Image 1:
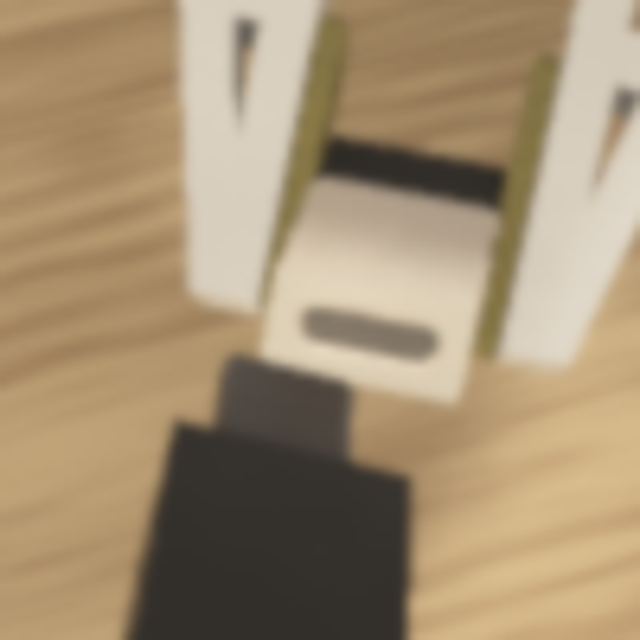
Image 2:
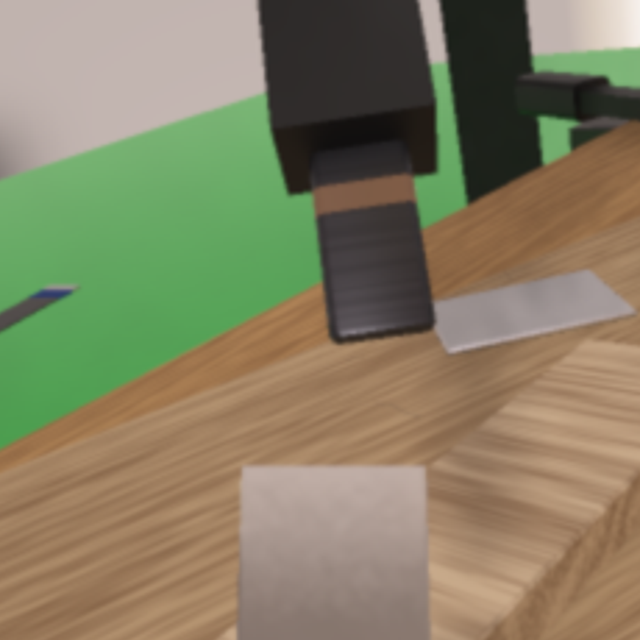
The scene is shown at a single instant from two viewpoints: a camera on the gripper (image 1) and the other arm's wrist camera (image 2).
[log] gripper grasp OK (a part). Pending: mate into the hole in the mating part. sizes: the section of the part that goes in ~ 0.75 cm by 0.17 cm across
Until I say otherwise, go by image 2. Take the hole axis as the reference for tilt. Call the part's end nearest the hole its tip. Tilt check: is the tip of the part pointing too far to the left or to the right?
right
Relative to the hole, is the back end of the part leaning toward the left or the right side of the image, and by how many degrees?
Toward the left side, 6 degrees
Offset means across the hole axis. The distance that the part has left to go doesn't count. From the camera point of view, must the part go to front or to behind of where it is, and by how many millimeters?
To behind, 0.8 mm
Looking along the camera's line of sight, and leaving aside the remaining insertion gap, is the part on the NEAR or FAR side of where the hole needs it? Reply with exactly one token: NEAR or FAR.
NEAR
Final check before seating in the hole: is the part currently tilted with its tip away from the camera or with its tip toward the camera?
It is tilted with its tip 3° toward the camera.
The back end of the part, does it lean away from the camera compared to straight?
Yes
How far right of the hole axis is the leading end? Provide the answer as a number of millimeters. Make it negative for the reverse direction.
3.4
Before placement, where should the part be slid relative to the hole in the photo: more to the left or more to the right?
It should be slid more to the left.
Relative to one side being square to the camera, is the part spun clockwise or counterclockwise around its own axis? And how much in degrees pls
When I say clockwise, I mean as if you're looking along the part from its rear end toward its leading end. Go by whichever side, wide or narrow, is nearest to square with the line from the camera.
0°
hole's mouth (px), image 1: (367, 336)
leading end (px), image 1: (287, 378)
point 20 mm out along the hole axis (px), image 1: (320, 489)
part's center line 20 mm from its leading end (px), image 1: (265, 578)
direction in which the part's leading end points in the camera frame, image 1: [0.11, -0.63, 0.77]
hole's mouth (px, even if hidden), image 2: (333, 476)
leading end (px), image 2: (383, 334)
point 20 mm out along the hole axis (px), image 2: (333, 208)
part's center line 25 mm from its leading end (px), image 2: (343, 44)
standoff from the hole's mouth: 9.8 mm
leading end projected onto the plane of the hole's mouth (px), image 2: (385, 473)
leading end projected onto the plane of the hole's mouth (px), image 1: (313, 310)
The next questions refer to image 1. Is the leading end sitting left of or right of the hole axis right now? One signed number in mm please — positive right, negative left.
-3.5
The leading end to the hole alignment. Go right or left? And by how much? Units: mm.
right, 3.5 mm
